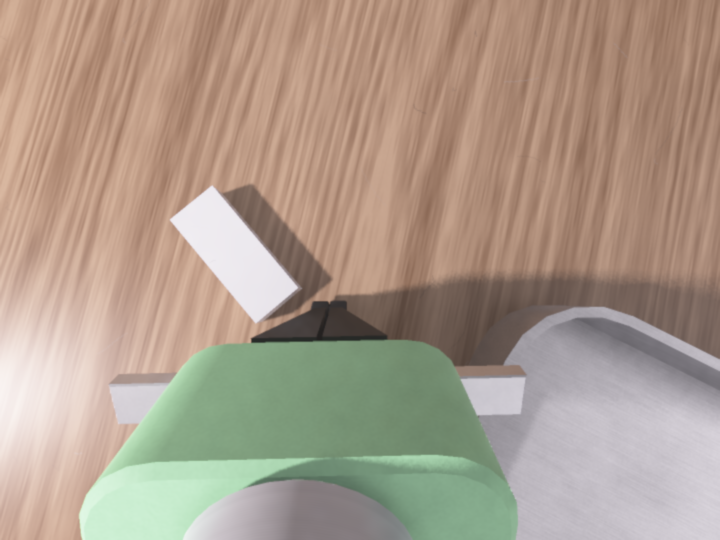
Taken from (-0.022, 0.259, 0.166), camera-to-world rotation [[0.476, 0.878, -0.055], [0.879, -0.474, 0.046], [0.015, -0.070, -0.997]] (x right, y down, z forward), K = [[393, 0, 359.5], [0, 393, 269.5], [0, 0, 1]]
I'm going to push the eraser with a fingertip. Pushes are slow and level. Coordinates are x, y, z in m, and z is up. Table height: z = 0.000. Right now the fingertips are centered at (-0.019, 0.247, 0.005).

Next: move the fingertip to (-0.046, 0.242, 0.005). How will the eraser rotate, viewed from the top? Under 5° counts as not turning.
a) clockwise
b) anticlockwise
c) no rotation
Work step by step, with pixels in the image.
The push goes from (330, 318) to (289, 265).
In the image, it goes mostly up.
The center of mass is at (238, 255).
The push's line passes right of the center of mass.
Pushing up, right of the center of mass, turns it counterclockwise.
Answer: b

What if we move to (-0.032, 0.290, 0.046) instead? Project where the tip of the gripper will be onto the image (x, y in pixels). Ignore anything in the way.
(425, 221)

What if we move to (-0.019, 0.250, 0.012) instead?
(335, 315)

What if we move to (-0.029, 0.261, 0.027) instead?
(347, 278)
